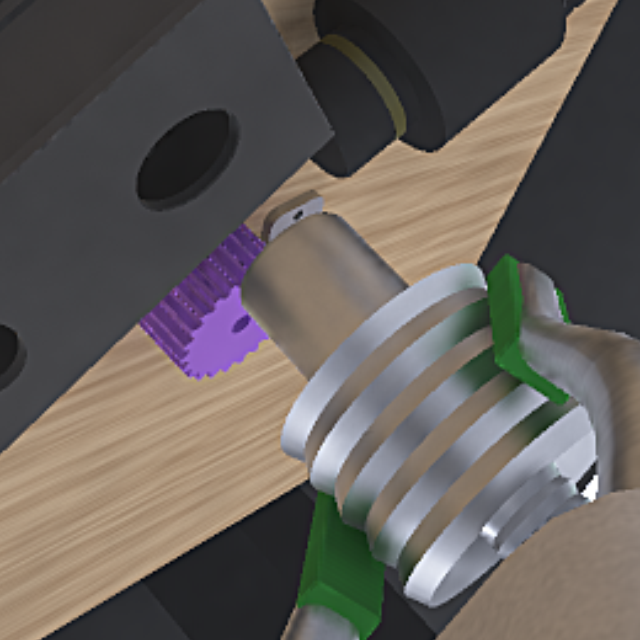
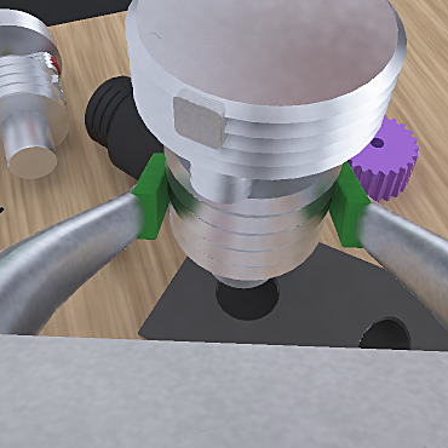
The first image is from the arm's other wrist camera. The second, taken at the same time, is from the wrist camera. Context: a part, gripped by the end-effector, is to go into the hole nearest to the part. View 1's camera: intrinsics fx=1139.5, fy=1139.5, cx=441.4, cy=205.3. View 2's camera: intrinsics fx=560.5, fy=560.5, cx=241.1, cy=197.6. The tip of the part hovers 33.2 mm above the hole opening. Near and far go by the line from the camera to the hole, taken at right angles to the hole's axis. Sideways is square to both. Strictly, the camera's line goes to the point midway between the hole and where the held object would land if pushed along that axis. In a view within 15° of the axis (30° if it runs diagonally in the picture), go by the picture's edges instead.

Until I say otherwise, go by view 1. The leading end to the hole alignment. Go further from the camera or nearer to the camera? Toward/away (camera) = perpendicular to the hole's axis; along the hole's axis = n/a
further

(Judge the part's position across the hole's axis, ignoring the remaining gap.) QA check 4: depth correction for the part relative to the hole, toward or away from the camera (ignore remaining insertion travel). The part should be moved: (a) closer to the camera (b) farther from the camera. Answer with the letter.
b

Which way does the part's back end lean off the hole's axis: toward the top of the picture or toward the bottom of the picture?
down

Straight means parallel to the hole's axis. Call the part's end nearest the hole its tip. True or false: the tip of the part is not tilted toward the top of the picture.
False

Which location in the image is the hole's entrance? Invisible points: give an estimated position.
(189, 160)

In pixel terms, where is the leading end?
(290, 259)

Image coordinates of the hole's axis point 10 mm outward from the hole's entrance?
(221, 192)

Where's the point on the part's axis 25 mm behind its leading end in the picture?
(381, 357)

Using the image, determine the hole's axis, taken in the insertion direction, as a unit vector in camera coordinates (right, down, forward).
[-0.70, -0.61, 0.37]

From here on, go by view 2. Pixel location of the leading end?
(242, 258)

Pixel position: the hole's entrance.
(247, 290)

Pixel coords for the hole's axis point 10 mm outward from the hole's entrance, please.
(247, 278)

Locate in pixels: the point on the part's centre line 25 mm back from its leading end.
(246, 214)

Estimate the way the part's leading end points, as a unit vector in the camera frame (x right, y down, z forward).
[-0.05, 0.60, 0.80]

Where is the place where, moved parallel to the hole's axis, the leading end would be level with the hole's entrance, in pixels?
(242, 303)

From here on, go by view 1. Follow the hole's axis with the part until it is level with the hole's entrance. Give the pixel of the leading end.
(177, 150)
